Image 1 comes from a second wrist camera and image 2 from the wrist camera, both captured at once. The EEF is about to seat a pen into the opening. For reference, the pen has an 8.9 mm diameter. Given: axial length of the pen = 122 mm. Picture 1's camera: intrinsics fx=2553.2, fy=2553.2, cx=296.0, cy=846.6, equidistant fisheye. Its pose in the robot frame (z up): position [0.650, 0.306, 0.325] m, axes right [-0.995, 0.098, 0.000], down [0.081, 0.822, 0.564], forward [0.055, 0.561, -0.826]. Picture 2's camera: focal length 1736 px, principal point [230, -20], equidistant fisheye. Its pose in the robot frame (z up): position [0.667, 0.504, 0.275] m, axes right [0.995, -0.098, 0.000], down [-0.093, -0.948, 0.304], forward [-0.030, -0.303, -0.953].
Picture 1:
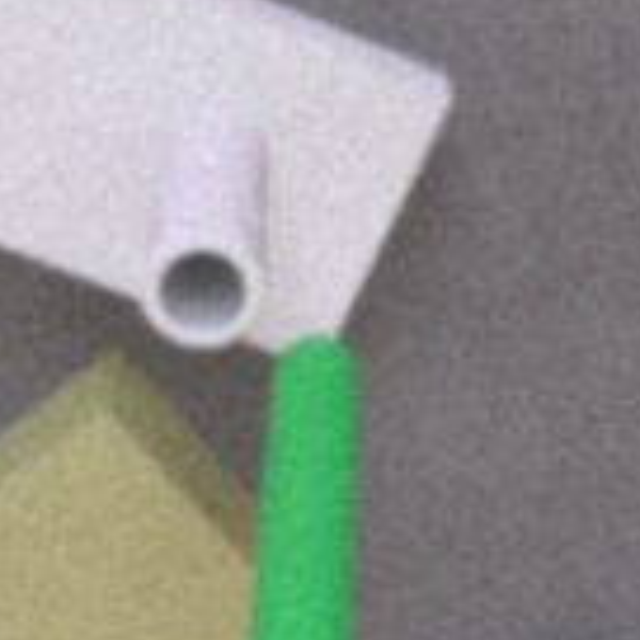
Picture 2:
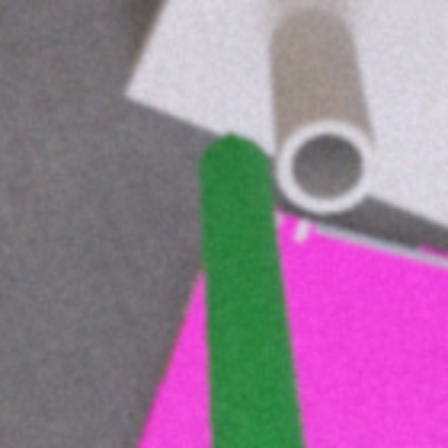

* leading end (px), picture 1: [318, 333]
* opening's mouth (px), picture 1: [202, 291]
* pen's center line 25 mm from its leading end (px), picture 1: [312, 427]
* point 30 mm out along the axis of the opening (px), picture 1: [192, 403]
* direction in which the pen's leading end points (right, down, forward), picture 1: [0.03, -0.56, 0.83]
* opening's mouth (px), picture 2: [327, 167]
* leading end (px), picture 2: [231, 133]
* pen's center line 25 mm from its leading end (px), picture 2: [238, 214]
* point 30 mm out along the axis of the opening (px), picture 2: [340, 270]
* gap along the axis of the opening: 0.2 mm
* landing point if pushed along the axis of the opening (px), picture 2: [231, 132]
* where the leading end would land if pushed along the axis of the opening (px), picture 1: [318, 332]
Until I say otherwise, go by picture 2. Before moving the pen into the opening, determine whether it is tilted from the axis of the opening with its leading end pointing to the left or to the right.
left
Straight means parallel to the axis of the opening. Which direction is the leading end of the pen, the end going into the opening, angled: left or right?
left
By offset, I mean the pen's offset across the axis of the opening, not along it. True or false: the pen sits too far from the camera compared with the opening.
False
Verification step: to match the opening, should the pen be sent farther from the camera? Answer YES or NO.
YES
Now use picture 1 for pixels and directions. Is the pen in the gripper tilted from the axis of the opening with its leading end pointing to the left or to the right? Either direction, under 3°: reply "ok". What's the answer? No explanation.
ok
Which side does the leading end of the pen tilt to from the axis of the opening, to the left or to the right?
right
